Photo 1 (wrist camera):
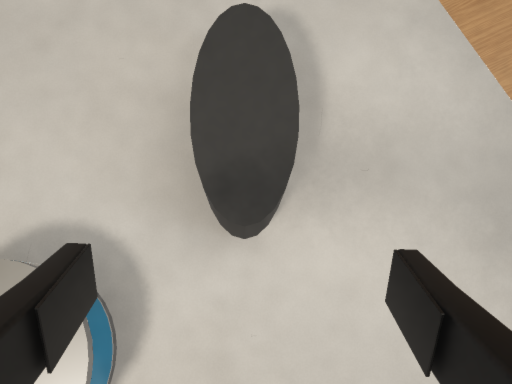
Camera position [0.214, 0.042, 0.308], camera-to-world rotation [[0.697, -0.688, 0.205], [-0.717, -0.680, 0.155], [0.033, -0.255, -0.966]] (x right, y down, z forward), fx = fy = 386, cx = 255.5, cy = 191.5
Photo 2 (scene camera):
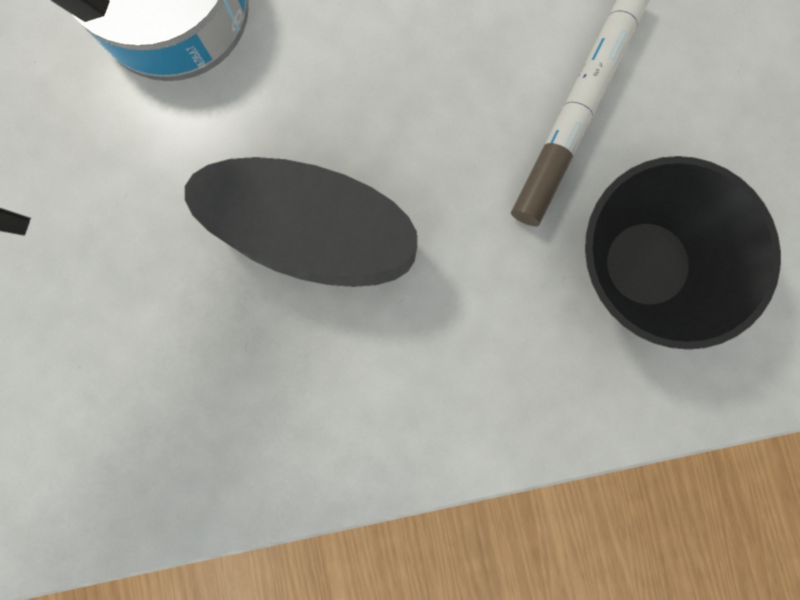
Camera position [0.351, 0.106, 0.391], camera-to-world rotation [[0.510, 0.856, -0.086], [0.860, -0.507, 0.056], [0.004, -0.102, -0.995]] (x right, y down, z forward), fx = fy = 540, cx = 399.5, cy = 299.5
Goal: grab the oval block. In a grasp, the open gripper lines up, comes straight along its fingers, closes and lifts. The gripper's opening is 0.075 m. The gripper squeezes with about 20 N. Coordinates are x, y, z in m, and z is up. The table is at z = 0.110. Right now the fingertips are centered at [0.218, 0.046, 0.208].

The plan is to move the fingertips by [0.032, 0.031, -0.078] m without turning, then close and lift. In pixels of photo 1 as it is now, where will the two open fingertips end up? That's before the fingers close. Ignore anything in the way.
[166, 184] and [322, 187]

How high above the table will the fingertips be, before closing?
0.020 m

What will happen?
It's held firmly, and lifts cleanly.

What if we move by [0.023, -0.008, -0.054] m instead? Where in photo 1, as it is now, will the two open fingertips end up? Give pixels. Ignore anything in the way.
[202, 250] and [389, 254]

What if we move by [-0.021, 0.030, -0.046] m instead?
[44, 262] and [247, 265]

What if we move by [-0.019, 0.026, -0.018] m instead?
[10, 261] and [261, 265]

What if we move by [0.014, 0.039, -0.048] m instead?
[103, 181] and [291, 185]

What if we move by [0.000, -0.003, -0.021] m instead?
[127, 282] and [372, 286]

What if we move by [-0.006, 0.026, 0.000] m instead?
[12, 217] and [301, 223]

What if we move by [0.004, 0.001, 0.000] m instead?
[103, 259] and [395, 264]

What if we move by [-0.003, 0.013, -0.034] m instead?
[98, 256] and [316, 259]
